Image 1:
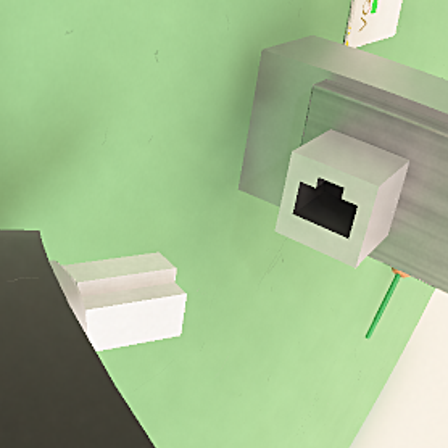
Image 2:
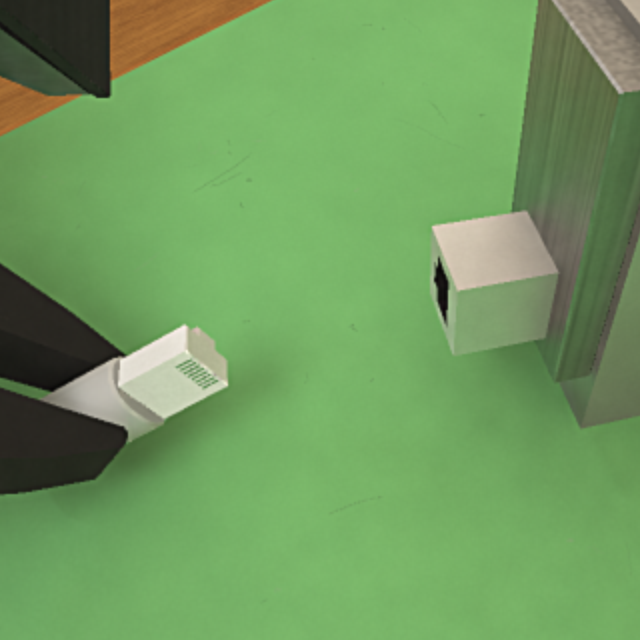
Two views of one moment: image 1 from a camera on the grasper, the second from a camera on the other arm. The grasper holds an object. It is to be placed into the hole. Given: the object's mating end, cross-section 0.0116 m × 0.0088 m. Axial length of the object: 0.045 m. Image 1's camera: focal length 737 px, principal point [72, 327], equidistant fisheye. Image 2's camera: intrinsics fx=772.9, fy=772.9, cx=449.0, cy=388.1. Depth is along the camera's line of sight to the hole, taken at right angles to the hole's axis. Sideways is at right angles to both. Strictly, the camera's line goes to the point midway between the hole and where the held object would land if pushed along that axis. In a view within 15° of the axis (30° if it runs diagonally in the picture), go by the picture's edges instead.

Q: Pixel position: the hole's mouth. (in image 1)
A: [324, 210]
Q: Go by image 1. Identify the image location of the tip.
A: [164, 294]
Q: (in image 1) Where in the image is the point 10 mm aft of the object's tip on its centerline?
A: [100, 304]
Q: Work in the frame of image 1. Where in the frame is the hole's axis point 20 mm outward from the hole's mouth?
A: [275, 248]
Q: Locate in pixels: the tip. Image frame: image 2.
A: [207, 355]
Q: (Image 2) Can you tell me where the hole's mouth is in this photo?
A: [442, 292]
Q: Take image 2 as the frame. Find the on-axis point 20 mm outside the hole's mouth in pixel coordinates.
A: [336, 311]
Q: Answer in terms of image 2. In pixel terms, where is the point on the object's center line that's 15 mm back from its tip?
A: [141, 390]
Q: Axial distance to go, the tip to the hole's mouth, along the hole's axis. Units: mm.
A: 44.0 mm
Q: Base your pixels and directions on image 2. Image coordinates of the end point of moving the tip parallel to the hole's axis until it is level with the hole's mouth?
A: [442, 311]
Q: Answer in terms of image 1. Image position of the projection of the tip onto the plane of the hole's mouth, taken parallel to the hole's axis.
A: [299, 200]
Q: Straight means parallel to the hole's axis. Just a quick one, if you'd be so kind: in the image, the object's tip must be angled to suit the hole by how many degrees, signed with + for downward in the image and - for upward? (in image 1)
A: -23°
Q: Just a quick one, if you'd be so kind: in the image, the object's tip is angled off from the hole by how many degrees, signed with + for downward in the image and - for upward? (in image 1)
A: +23°
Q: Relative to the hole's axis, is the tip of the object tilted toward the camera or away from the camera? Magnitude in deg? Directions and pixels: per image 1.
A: toward, 15°
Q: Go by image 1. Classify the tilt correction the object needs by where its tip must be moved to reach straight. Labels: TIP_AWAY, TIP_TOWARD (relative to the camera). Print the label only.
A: TIP_AWAY
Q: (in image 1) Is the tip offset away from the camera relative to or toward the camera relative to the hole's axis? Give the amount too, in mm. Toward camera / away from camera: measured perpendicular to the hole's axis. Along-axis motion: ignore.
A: away, 3.2 mm
